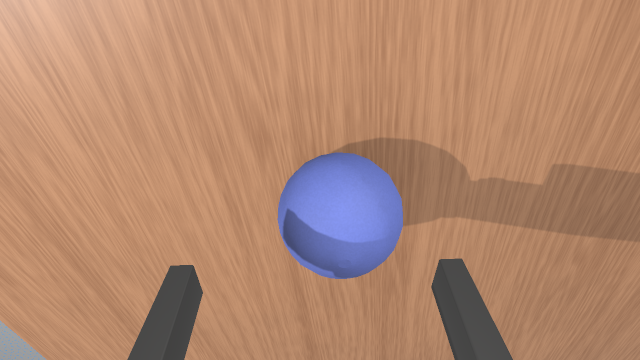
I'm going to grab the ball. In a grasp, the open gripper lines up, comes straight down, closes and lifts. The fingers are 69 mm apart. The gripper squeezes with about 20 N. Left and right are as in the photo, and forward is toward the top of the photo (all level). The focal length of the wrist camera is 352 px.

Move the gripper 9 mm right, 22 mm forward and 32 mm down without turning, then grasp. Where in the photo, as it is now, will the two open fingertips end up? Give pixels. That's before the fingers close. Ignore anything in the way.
[238, 156] and [448, 151]

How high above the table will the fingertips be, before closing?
31 mm

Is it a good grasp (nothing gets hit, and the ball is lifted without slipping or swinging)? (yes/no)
no

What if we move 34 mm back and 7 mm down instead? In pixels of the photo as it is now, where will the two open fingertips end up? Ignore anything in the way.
[222, 322] and [411, 317]

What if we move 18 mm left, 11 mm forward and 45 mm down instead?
[173, 161] and [358, 158]

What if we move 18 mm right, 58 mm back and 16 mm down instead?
[279, 332] and [440, 328]

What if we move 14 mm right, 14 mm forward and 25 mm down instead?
[251, 188] and [462, 183]

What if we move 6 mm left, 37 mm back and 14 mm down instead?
[211, 310] and [390, 306]
